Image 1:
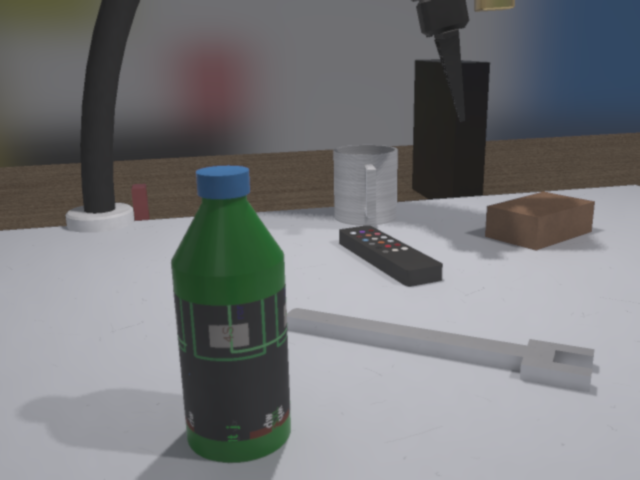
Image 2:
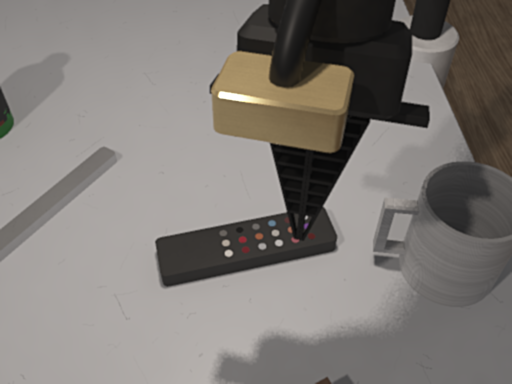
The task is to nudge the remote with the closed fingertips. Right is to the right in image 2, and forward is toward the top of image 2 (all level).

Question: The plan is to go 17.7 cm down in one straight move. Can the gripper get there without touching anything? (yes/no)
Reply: no
